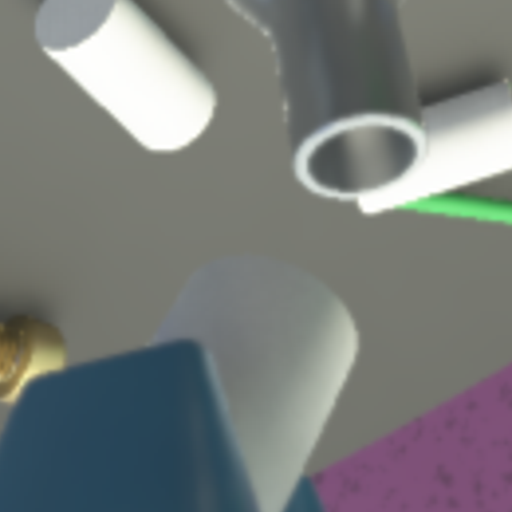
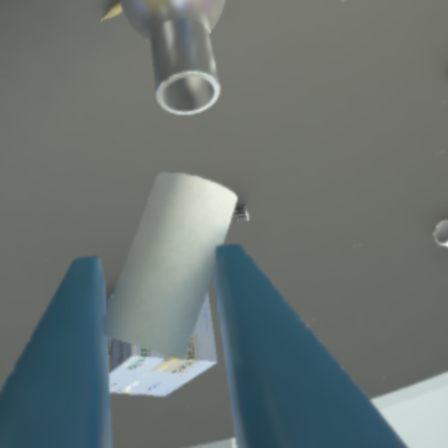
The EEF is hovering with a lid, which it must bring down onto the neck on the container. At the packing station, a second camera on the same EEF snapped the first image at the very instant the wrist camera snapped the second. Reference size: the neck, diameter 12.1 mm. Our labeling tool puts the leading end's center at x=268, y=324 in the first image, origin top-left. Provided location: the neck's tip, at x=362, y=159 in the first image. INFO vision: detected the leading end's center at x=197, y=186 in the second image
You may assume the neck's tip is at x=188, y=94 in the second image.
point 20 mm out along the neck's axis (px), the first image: x=400, y=351
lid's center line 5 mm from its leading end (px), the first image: x=248, y=362
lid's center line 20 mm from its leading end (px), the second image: x=162, y=287
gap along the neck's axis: 14.0 mm
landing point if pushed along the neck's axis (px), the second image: x=189, y=129
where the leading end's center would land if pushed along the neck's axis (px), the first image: x=250, y=193
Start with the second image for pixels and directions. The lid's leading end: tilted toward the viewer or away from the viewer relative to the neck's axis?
toward
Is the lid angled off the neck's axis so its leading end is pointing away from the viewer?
no
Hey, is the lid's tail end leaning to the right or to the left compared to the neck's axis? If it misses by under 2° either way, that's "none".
left
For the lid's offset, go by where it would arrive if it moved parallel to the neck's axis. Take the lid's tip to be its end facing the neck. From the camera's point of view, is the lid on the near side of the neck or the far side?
The far side.
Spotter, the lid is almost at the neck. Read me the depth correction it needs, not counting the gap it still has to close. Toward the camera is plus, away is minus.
+10.4 mm
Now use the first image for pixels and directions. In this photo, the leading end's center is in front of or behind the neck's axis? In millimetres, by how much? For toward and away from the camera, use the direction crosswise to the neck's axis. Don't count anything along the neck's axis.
2.1 mm behind
